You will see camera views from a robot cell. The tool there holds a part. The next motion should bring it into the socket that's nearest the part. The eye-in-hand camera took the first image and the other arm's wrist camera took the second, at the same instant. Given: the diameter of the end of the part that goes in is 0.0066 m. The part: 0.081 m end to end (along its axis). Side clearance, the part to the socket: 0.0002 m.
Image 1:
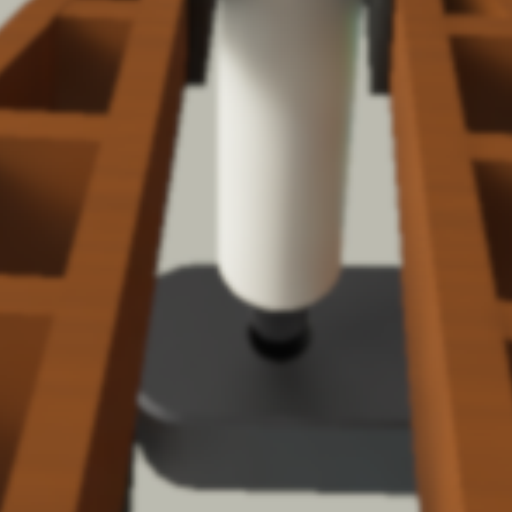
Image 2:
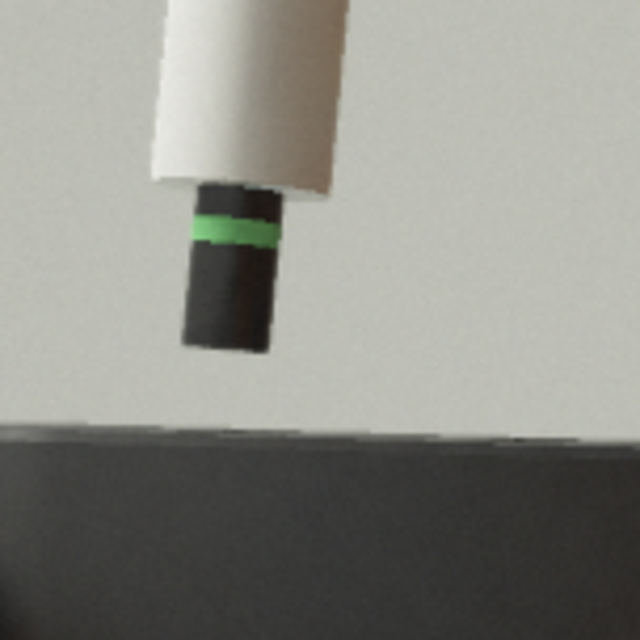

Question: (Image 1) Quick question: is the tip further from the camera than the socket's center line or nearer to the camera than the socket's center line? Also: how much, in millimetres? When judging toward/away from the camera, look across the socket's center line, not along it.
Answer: 1 mm nearer

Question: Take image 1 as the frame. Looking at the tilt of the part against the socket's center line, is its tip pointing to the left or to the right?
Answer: left

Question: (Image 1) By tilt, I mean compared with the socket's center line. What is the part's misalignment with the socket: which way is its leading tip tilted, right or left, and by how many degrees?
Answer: Left, 3.7 degrees

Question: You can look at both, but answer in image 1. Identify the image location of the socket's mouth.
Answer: (280, 332)

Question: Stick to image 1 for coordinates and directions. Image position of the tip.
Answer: (278, 314)

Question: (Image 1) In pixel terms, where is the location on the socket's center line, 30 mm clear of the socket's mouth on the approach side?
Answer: (268, 176)

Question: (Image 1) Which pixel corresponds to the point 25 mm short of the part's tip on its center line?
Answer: (283, 181)

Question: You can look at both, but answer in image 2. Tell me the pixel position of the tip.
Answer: (225, 350)

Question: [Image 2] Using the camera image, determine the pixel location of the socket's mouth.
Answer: (223, 431)

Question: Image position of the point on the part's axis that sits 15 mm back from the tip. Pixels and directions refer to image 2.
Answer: (245, 149)

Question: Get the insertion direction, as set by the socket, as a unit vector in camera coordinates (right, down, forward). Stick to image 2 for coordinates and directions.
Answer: [-0.03, 1.00, -0.05]

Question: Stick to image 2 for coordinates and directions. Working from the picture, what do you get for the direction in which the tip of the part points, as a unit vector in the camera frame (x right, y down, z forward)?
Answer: [-0.09, 0.99, -0.06]

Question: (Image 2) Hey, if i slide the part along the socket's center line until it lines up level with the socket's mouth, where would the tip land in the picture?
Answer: (222, 431)

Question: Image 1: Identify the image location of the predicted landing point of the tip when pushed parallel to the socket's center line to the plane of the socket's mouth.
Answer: (280, 342)
